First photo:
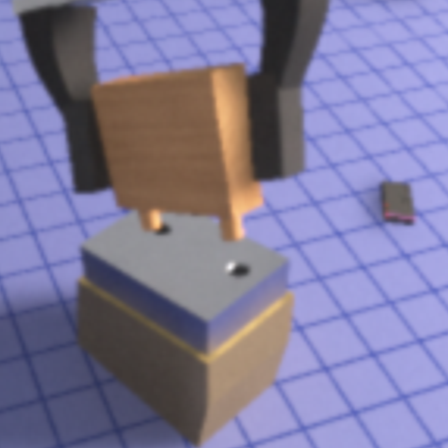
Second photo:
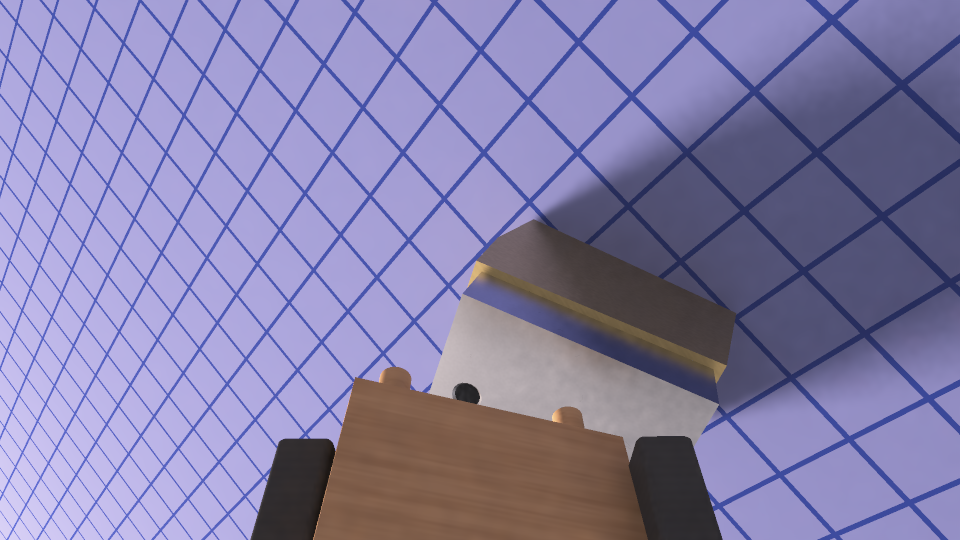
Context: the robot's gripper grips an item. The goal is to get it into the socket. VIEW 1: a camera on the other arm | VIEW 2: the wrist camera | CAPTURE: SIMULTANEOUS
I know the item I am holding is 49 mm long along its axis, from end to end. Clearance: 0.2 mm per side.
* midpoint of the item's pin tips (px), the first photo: (189, 233)
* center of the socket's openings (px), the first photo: (199, 248)
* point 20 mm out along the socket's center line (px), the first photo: (198, 202)
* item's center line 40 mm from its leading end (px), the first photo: (166, 106)
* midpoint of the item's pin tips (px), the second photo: (483, 396)
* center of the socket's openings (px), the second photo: (533, 427)
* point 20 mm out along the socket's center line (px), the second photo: (515, 477)
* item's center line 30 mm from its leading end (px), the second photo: (484, 524)
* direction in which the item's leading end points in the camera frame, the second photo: [0.01, -0.54, 0.84]
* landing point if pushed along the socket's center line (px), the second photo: (509, 346)
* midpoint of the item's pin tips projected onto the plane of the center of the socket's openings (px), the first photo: (190, 289)
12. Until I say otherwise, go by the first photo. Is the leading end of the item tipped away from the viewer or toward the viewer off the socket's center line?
toward
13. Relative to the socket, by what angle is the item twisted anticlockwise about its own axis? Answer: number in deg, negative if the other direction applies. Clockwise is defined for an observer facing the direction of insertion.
-1
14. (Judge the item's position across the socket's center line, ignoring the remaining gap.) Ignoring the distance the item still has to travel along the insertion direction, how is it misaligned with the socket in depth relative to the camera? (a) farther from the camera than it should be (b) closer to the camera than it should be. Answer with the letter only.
b
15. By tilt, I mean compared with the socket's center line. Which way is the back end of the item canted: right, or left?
It's canted left.
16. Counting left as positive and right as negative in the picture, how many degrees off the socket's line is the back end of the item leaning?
9°
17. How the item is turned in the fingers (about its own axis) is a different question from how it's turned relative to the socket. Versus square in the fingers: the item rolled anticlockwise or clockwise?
clockwise
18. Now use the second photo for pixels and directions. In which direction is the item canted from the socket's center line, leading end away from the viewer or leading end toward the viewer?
toward
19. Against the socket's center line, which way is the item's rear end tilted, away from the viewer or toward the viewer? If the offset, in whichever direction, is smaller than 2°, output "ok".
away
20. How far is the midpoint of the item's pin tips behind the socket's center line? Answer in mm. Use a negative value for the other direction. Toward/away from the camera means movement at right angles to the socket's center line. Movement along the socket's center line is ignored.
-19.1
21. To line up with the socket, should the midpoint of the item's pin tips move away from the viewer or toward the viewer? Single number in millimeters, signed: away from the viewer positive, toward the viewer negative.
19.1
